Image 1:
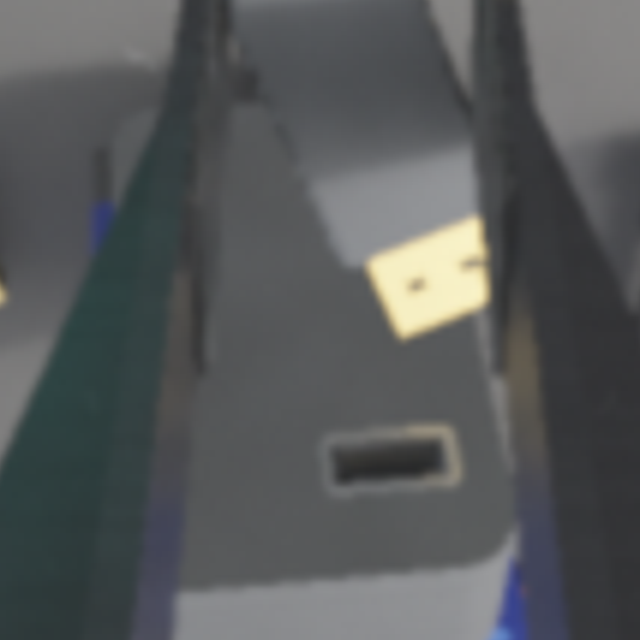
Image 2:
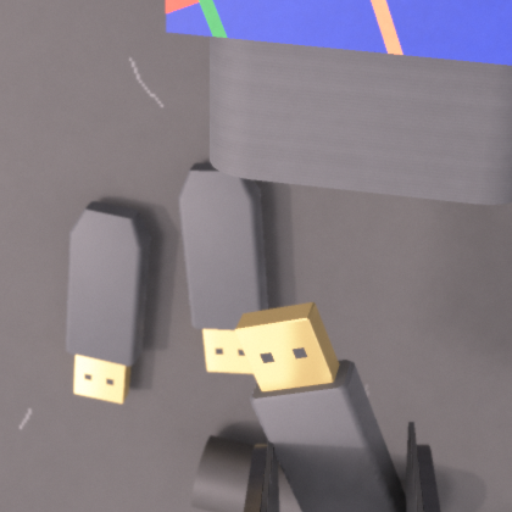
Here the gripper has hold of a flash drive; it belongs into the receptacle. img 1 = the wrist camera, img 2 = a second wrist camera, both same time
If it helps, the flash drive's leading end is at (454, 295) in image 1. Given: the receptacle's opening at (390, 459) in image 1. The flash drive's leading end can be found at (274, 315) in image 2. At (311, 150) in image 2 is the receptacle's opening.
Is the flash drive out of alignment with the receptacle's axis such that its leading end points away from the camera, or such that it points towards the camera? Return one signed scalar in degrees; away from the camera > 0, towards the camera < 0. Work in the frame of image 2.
-1
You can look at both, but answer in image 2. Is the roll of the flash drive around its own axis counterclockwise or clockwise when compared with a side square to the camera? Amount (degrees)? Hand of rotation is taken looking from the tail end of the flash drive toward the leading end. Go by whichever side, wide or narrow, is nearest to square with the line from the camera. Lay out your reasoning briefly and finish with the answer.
Across its leading end, its midline runs from (237, 321) to (311, 309)
Square to the camera, that would run from (236, 331) to (311, 299)
So it's rolled about 27° counterclockwise
Final answer: Counterclockwise, 27°
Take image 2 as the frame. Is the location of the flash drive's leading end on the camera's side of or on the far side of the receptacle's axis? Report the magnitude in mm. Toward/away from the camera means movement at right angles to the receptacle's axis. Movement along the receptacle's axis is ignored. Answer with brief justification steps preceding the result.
Image 2: leading end at (274, 315), receptacle at (311, 150)
Image 1: leading end at (454, 295), receptacle at (390, 459)
Let g be the gap along the axis, d the offset away from image 2's camera, and s the offset to the right in image 2
s ≈ -4.2 mm
In image 2 it looks 24.3 mm out along the axis: 0.94 g - 0.35 d - 0.01 s = 24.3
In image 1 it looks 15.1 mm out along the axis: 0.55 g + 0.83 d - 0.09 s = 15.1
Solving: g = 26.0 mm, d = 0.5 mm
Final answer: Far side, 0.5 mm
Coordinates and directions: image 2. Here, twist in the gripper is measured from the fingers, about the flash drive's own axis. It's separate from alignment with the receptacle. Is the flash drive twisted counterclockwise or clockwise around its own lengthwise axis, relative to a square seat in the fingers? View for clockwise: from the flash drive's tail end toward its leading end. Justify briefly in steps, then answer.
Across its leading end, its midline runs from (237, 321) to (311, 309)
Square in the fingers, that would run from (236, 326) to (312, 304)
So it's rolled about 12° counterclockwise
Final answer: Counterclockwise
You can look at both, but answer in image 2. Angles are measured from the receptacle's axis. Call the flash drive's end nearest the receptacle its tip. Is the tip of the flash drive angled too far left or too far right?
Too far left
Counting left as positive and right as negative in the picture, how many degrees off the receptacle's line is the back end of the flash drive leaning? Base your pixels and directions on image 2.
-22°
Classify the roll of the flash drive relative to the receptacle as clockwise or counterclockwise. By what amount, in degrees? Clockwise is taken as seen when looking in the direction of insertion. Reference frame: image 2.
Counterclockwise, 5°
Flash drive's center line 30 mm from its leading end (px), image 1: (358, 76)
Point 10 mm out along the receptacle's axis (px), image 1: (397, 399)
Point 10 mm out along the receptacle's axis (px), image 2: (307, 218)
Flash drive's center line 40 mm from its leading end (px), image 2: (356, 508)
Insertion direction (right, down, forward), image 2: [0.07, -0.89, -0.46]
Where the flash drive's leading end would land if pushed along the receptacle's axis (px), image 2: (280, 148)
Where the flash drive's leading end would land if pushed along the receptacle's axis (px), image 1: (430, 458)
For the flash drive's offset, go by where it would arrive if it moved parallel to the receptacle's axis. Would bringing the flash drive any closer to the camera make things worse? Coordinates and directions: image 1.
No
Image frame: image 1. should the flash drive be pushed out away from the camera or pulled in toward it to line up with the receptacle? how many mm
pulled in toward the camera, 0.9 mm
